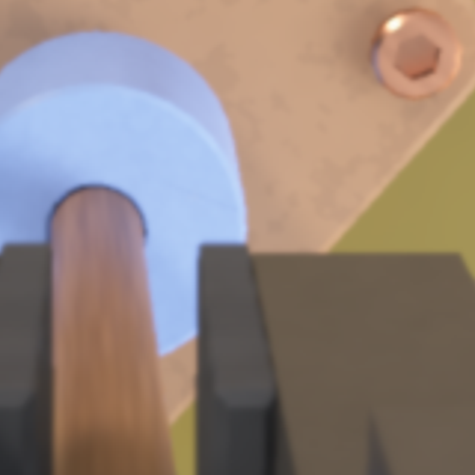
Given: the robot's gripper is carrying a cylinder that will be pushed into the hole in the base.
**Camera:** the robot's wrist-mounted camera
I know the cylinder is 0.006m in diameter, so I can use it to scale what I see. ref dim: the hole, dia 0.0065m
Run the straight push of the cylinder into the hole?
Yes. It's lined up and straight, so slide it straight in.

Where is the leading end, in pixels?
(96, 232)

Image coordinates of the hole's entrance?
(95, 232)

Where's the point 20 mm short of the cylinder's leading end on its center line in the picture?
(103, 336)

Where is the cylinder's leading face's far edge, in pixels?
(94, 275)

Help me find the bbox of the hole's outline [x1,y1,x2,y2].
[47, 186, 144, 278]

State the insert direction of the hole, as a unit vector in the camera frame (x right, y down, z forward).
[0.00, -0.38, 0.93]

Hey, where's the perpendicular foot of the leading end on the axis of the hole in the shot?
(95, 233)

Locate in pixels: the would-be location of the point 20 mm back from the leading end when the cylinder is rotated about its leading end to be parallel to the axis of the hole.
(92, 342)

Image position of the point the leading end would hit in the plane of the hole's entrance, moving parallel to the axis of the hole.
(96, 230)
